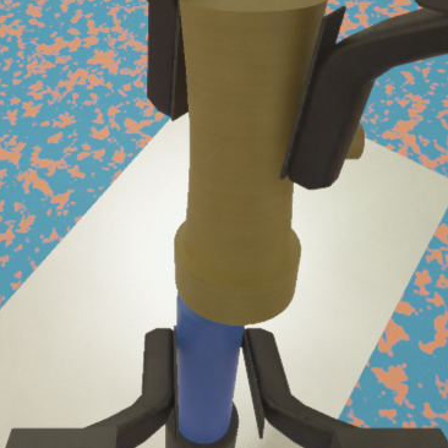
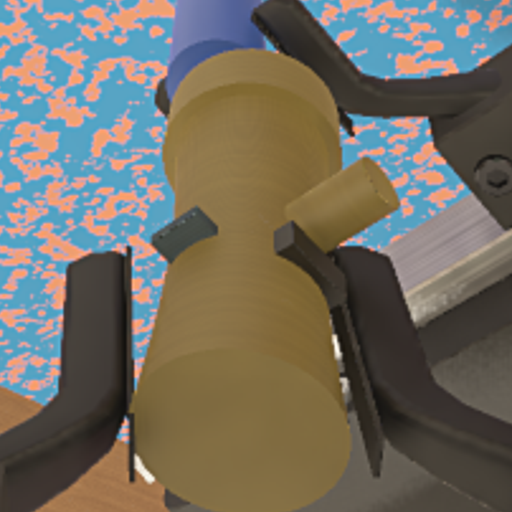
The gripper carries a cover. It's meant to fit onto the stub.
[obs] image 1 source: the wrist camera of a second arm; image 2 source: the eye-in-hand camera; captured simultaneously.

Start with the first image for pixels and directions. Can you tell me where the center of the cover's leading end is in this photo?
[234, 279]
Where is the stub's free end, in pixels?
[211, 296]
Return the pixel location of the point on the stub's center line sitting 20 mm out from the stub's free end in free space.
[218, 222]
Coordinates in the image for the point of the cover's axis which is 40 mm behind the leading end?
[246, 79]
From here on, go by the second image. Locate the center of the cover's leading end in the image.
[253, 122]
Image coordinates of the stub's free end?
[216, 85]
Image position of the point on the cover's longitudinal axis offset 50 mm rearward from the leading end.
[238, 420]
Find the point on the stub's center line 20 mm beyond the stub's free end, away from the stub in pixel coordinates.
[214, 163]
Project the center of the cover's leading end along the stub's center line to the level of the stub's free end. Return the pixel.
[251, 89]
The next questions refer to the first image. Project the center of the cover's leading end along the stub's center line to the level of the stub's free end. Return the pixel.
[230, 310]
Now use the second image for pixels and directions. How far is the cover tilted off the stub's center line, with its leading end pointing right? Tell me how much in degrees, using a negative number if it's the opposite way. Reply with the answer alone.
2.5
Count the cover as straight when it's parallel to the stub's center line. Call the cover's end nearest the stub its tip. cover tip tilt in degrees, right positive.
2.5
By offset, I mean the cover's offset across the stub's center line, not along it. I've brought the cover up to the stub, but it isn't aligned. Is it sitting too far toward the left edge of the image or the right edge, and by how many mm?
The right edge, 5 mm
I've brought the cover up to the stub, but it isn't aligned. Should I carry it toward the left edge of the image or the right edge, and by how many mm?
The left edge, 5 mm
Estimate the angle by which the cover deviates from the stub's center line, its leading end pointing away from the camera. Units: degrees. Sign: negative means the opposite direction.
0.0
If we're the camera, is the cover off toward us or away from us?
away from us
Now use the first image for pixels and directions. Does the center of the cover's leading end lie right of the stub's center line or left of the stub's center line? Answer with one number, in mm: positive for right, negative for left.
4
